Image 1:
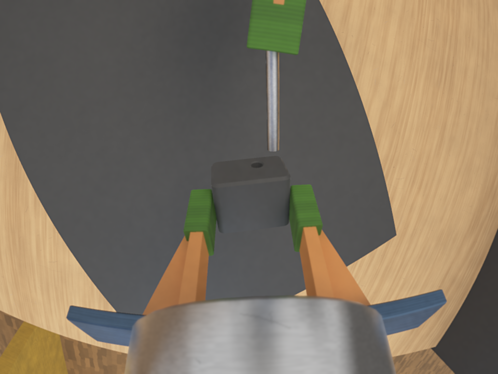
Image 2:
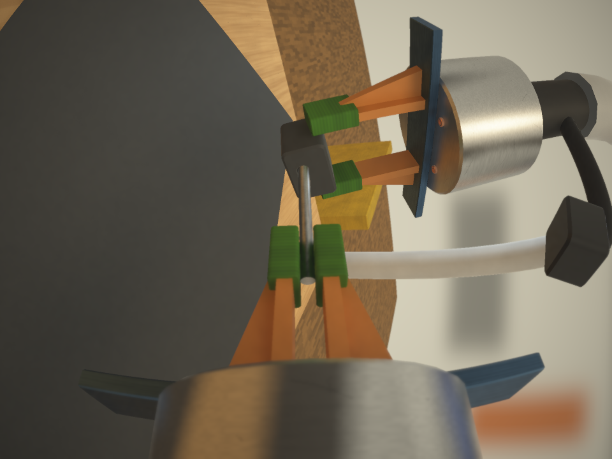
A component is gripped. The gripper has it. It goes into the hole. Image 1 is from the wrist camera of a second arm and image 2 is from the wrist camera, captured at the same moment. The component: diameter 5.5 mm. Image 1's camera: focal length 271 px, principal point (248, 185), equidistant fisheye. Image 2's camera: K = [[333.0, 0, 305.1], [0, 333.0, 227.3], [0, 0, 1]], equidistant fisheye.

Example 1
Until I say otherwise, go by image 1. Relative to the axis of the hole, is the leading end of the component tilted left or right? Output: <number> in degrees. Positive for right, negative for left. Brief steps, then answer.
Leading end at (273, 149)
30 mm back along its center line: (272, 83)
If it were straight, that would be at (271, 84)
The difference has a component of 1.4 px right
At about 2.4 px/mm, that's 1.4 / 2.4 = 0.6 mm
Its back end leans asin(0.6 / 30) = 1° that way, so its leading end points left
Final answer: -1
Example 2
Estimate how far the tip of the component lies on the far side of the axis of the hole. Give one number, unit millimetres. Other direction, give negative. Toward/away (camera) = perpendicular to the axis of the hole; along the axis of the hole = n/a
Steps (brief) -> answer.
Image 1: leading end at (273, 149), hole at (256, 164)
Image 2: leading end at (303, 169), hole at (302, 171)
Let g be the gap along the axis, d the offset away from image 1's camera, and s the offset to the right in image 1
s ≈ 7.8 mm
In image 1 it looks 6.6 mm out along the axis: 0.88 g + 0.47 d - 0.02 s = 6.6
In image 2 it looks 0.6 mm across the axis (right is positive): -1.0 d - 0.03 s = 0.6
Solving: g = 8.1 mm, d = -0.8 mm
Final answer: -0.8
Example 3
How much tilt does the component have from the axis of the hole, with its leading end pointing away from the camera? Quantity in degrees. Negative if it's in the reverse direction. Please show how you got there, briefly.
Leading end at (273, 149)
30 mm back along its center line: (272, 83)
If it were straight, that would be at (271, 84)
The difference has a component of 0.6 px farther from the camera
At about 0.48 px/mm, that's 0.6 / 0.48 = 1.2 mm
Its back end leans asin(1.2 / 30) = 2° that way, so its leading end points closer to the camera
Final answer: -2
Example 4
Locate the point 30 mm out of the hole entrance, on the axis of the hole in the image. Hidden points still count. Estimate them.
(253, 103)
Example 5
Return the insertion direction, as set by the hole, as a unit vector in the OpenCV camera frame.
[0.06, 0.84, 0.54]
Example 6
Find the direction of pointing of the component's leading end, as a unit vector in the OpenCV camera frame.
[0.04, 0.86, 0.51]
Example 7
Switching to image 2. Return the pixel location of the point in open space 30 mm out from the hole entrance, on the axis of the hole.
(306, 214)
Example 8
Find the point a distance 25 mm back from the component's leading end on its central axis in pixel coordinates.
(305, 207)
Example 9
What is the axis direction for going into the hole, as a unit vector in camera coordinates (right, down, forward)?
[-0.07, -0.78, 0.63]
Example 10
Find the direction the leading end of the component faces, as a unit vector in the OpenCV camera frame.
[-0.03, -0.77, 0.64]
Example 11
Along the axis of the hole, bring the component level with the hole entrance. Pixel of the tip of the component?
(302, 159)
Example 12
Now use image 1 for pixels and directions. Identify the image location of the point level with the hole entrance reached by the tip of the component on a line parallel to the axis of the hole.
(273, 164)
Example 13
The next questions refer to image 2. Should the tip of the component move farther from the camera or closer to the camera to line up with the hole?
farther
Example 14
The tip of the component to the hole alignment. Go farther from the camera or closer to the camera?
farther
